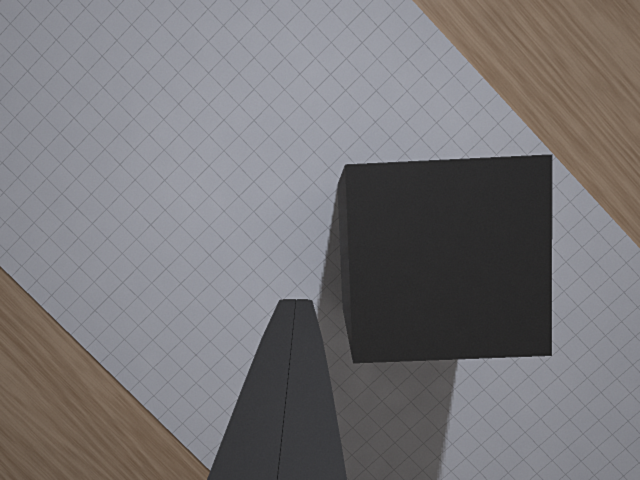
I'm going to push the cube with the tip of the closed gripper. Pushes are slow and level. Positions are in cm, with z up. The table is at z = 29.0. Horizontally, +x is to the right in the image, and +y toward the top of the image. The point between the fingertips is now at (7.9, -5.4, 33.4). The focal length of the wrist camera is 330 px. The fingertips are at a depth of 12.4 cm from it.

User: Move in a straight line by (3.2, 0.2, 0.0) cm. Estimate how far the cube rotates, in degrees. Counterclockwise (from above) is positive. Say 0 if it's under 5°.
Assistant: 20
